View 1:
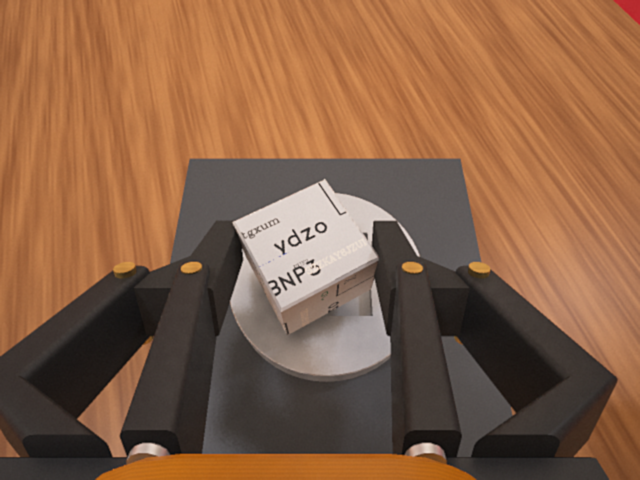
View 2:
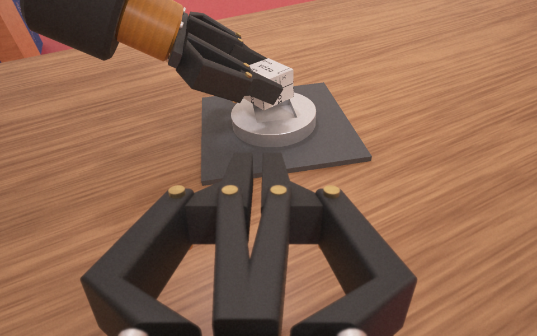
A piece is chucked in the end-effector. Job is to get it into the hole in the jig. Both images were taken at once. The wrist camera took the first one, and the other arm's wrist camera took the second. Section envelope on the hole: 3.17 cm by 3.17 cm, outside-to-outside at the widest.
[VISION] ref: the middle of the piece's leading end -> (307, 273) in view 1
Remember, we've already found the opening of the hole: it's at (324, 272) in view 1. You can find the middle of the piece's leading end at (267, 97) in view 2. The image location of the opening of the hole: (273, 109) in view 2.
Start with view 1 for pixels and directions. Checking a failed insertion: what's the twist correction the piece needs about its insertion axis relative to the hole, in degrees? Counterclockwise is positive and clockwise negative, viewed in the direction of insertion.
-29°

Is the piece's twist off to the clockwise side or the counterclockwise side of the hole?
counterclockwise

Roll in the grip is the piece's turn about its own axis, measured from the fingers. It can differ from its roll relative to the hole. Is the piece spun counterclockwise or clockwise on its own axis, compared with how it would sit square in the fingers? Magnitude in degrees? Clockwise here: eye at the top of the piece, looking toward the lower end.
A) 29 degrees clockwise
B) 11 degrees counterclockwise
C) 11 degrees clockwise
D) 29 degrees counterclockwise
D

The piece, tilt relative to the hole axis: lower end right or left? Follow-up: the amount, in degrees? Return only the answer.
0 degrees

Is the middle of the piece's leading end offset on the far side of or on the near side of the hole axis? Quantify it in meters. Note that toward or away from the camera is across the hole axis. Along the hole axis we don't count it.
0.0040 m to the near side

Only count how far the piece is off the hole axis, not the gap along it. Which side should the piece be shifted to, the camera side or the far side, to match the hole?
The far side, 4.0 mm.
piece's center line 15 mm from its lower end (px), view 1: (305, 253)
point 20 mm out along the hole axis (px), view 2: (272, 87)
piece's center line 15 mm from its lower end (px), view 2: (265, 80)
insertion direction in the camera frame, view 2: [0.06, 0.76, 0.65]
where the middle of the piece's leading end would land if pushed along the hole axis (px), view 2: (267, 107)
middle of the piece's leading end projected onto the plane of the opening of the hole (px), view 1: (307, 283)
